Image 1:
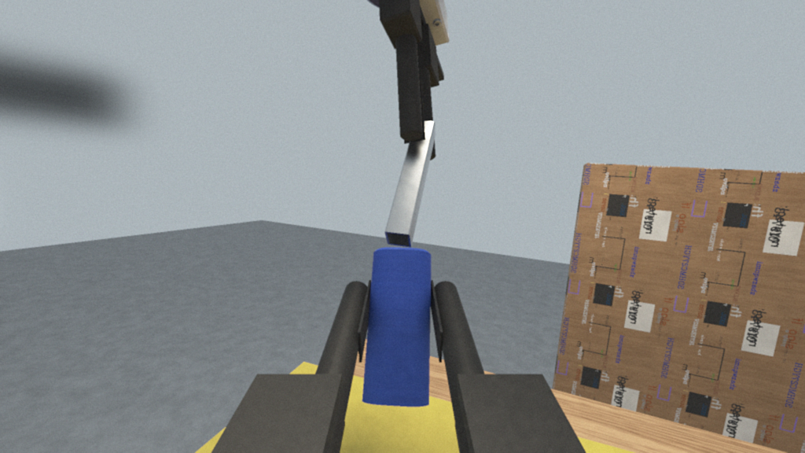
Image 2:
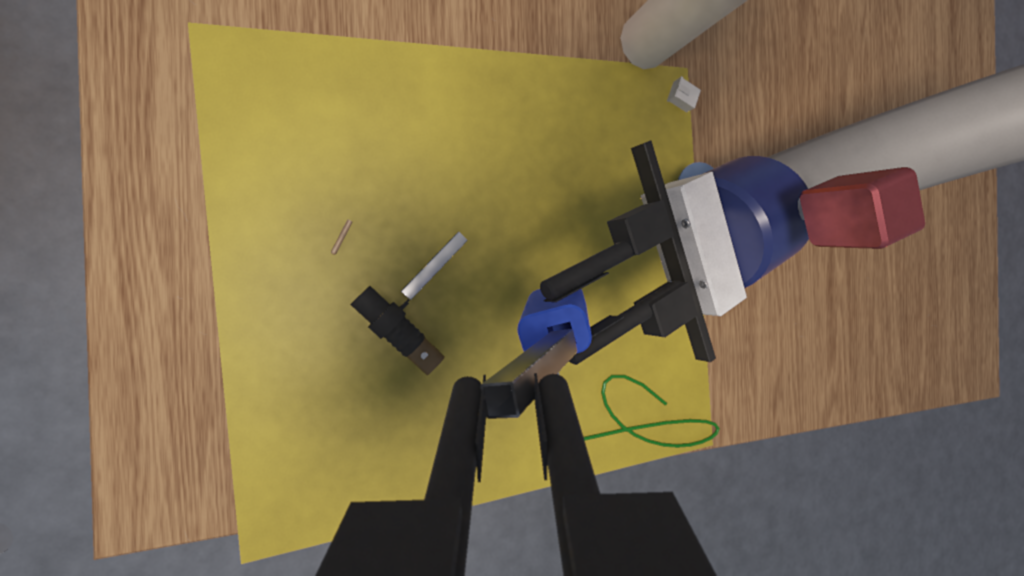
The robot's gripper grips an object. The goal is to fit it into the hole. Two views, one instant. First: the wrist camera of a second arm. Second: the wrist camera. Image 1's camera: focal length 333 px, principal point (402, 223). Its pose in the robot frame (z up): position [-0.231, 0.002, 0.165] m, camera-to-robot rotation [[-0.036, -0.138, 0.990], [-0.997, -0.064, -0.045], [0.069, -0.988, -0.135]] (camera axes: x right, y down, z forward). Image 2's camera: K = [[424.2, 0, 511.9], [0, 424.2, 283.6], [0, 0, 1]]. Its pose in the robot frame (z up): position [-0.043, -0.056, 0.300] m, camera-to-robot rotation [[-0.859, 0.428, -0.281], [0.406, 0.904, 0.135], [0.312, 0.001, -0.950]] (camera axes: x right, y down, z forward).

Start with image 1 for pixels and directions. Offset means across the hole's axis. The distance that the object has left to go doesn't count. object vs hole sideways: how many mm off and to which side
0.9 mm, left
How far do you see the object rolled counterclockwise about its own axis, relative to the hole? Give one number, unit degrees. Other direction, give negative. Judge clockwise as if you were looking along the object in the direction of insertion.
-4
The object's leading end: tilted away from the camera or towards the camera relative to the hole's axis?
towards
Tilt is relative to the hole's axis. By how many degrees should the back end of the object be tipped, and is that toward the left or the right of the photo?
9°, toward the left.
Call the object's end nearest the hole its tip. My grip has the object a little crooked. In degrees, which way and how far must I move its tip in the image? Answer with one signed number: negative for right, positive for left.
-9°
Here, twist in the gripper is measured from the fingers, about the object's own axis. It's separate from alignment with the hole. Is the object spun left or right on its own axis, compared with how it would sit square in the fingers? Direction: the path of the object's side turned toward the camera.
right
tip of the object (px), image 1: (398, 239)
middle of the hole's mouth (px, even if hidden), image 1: (399, 255)
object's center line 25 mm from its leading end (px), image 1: (410, 191)
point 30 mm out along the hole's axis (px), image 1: (403, 186)
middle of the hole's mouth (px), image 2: (561, 335)
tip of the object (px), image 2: (563, 341)
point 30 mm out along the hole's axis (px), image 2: (560, 362)
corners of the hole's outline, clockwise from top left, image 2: (546, 327), (570, 321), (576, 343), (553, 349)
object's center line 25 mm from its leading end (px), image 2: (545, 358)
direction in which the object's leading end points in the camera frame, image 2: [0.38, -0.12, 0.92]
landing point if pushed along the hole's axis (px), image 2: (563, 337)
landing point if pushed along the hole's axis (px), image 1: (397, 254)
